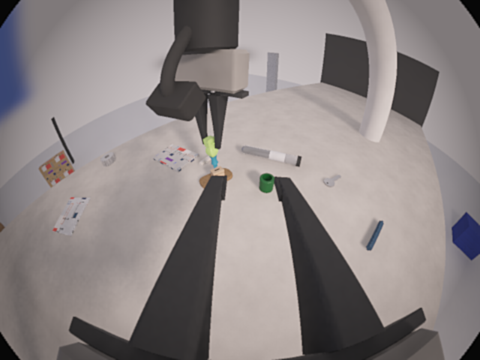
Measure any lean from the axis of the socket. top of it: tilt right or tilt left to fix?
right

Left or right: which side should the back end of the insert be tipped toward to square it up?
Right
